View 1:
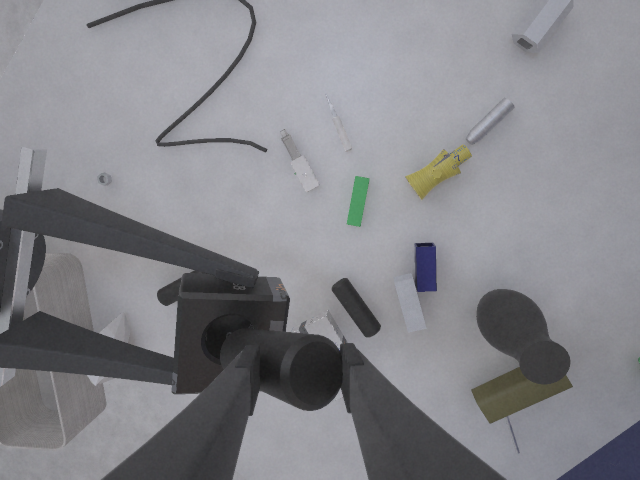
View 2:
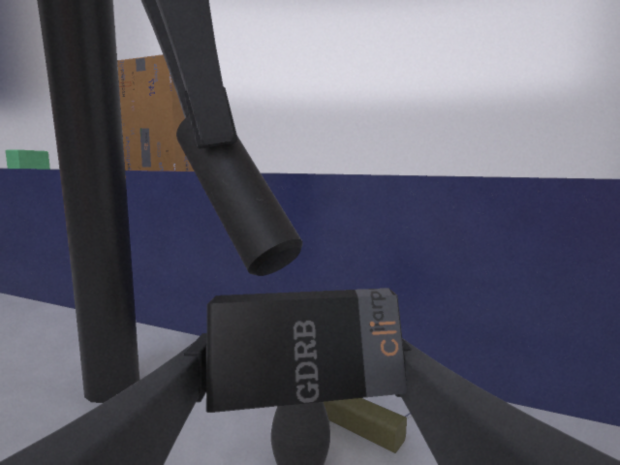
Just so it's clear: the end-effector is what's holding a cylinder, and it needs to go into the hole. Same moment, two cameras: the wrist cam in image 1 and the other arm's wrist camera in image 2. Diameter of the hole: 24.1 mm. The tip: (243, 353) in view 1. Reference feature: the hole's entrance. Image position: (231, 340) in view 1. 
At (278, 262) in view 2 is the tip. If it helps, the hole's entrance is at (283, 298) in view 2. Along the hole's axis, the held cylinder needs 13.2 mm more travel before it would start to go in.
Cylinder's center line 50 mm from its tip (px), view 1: (290, 365)
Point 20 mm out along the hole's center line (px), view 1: (233, 363)
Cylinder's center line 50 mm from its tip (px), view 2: (219, 158)
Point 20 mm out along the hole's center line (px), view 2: (281, 240)
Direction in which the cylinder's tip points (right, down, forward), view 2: [0.50, 0.80, -0.33]
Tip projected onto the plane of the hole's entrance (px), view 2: (280, 299)
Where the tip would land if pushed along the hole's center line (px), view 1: (241, 338)
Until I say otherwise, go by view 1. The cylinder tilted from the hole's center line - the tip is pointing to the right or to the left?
Left
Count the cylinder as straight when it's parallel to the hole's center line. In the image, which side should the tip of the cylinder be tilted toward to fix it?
Right
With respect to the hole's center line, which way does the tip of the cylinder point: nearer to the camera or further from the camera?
Further
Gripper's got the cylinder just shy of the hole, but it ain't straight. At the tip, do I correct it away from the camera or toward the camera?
Toward
